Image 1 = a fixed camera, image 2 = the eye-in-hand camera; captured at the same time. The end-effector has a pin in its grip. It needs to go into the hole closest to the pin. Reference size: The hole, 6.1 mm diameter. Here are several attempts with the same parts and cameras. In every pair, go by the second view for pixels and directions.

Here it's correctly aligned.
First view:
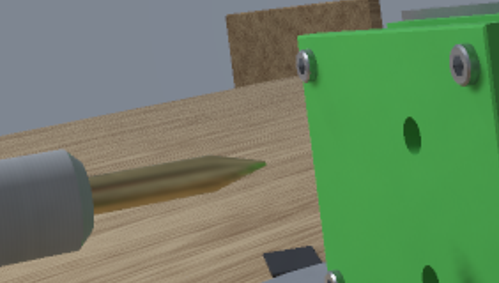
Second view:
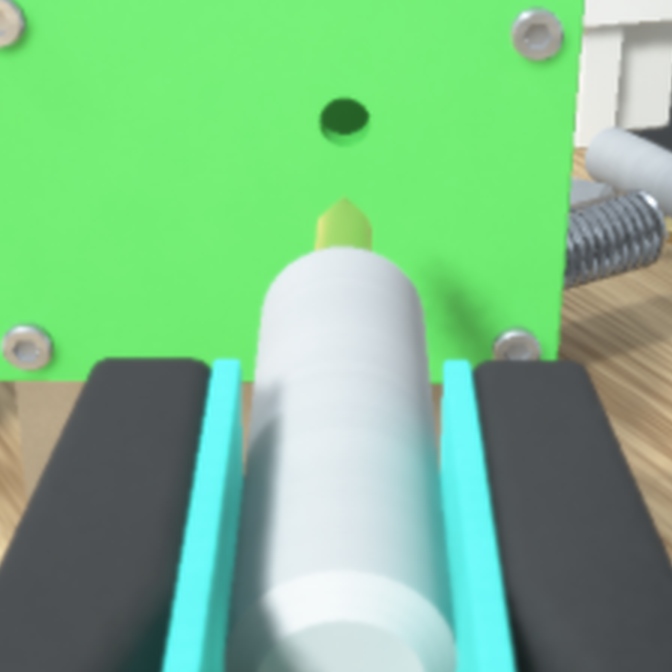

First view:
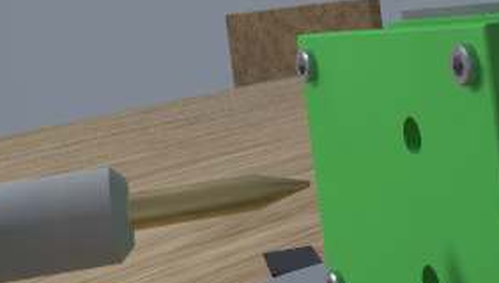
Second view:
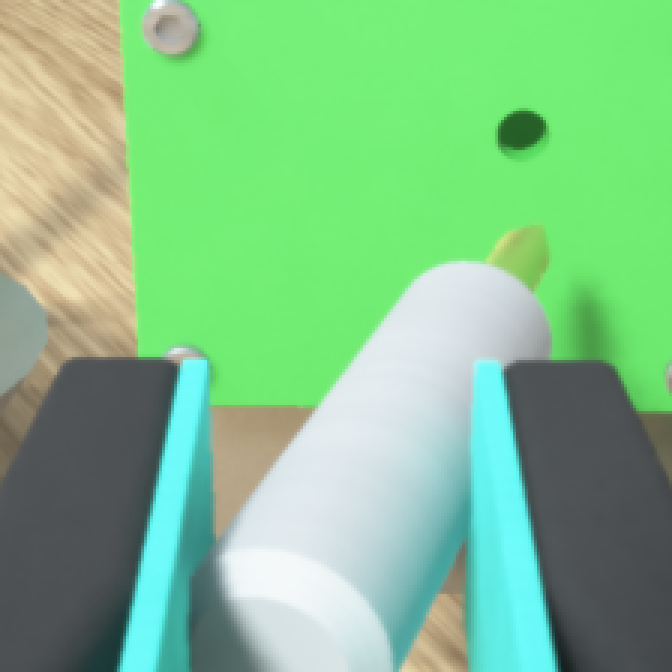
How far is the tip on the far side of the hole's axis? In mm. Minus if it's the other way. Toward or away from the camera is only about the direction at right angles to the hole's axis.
4.2
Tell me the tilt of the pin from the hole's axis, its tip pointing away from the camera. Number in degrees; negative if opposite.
5
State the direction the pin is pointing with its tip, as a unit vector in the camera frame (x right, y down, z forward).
[0.24, -0.41, 0.88]
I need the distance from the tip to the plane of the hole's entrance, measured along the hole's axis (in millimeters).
18.0
